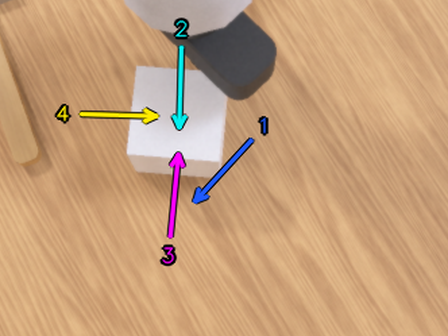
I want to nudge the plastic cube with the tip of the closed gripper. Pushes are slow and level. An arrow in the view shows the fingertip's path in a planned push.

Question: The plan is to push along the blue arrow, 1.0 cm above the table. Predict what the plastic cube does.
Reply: It slides, and turns clockwise by about 30° (seen from above).
